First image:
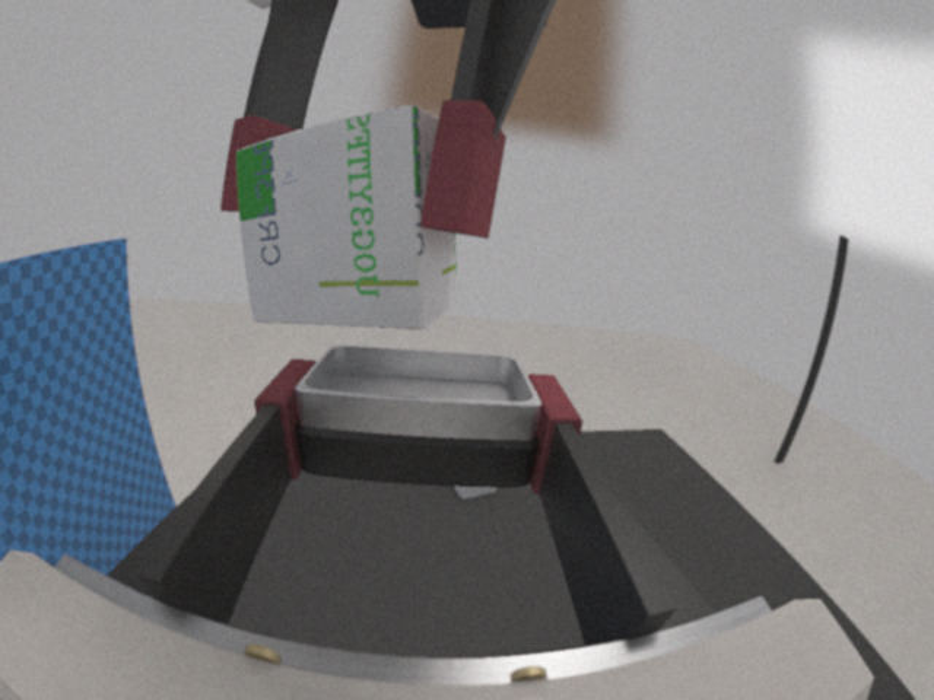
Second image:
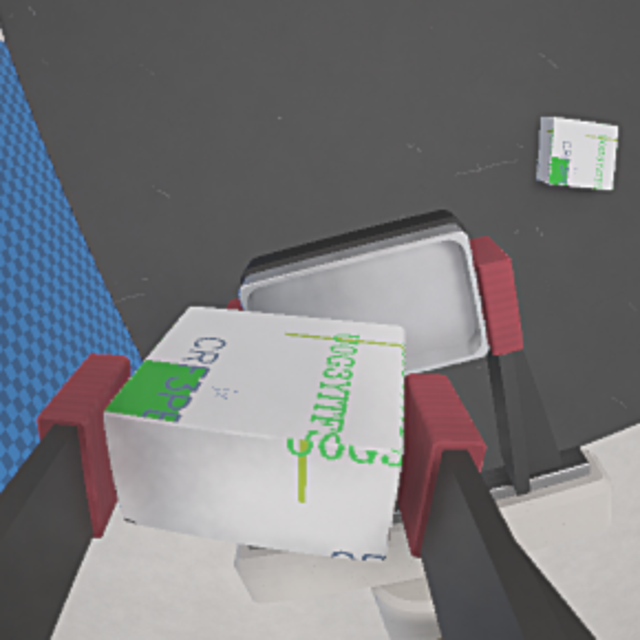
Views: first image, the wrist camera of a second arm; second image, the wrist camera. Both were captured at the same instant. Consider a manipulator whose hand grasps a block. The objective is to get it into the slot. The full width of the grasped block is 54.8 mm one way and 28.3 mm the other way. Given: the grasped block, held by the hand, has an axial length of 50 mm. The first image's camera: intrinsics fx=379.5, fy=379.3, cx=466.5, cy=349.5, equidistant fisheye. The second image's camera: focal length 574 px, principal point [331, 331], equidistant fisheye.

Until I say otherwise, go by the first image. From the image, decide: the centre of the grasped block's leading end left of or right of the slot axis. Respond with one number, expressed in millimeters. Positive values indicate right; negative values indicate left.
-20.1

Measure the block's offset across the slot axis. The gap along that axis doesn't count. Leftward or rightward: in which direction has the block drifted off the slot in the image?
Leftward
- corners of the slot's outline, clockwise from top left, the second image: [242, 291], [462, 235], [484, 352], [279, 401]

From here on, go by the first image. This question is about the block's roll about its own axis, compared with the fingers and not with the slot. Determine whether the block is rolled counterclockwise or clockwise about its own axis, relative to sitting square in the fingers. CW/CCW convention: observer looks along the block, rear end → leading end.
counterclockwise
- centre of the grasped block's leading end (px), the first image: [352, 311]
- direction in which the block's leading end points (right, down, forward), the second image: [0.12, -0.43, 0.90]
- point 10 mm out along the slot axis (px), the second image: [368, 336]
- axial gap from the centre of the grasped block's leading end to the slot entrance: 16.6 mm
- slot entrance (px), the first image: [420, 370]
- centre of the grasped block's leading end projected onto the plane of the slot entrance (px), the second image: [297, 340]
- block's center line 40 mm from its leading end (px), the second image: [256, 462]
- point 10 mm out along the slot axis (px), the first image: [422, 337]
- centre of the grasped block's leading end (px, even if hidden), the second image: [292, 365]
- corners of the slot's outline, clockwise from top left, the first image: [334, 345], [513, 356], [537, 402], [299, 387]
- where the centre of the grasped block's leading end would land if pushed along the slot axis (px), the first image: [352, 366]

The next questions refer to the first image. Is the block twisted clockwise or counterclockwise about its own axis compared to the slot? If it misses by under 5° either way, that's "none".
clockwise
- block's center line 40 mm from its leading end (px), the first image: [341, 168]

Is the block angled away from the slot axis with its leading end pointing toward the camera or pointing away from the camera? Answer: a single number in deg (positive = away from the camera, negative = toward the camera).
+1
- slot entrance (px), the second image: [367, 322]

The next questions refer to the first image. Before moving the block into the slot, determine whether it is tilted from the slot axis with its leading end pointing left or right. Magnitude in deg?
right, 7°

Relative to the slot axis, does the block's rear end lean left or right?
left

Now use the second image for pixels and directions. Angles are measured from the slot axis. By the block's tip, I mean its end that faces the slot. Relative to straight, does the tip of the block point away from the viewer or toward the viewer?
toward

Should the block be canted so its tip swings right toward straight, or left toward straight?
Left

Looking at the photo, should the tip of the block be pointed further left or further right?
It should be pointed further left.
